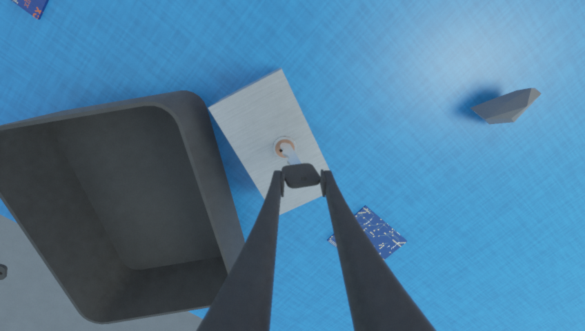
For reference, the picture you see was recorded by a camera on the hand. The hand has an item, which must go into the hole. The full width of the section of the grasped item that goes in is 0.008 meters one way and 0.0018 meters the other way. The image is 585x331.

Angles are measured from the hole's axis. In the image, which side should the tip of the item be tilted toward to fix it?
Right
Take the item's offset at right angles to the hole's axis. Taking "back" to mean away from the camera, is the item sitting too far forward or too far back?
too far forward
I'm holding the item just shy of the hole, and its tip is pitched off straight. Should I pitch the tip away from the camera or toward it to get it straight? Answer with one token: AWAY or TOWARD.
AWAY
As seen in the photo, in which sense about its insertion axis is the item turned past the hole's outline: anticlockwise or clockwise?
clockwise
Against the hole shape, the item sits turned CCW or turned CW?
CW
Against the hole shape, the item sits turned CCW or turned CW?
CW
